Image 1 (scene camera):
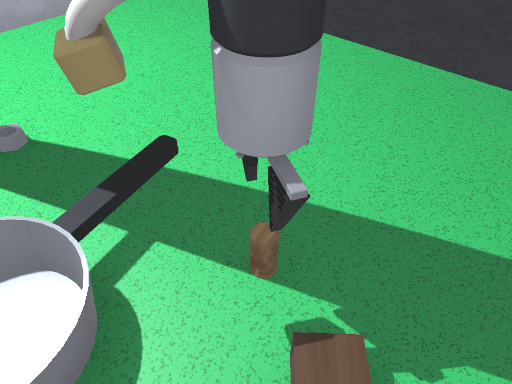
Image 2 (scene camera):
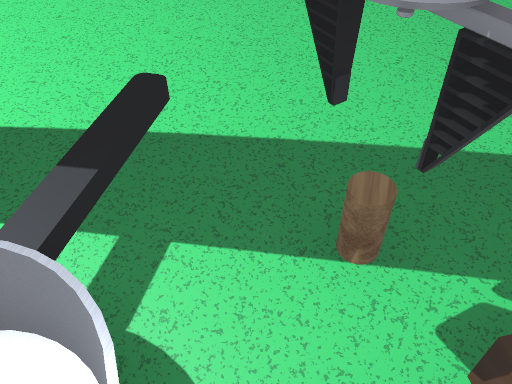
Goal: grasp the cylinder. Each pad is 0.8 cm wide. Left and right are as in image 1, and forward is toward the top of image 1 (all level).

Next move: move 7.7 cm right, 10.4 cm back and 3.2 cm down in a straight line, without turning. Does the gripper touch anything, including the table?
No.
